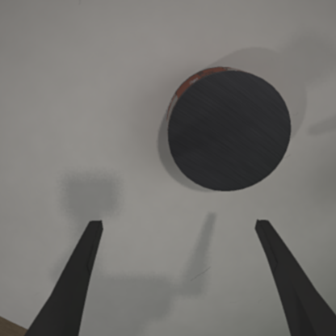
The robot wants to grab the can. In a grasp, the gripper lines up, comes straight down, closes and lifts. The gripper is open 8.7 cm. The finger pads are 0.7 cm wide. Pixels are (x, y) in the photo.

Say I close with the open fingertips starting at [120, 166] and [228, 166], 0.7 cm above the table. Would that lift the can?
No
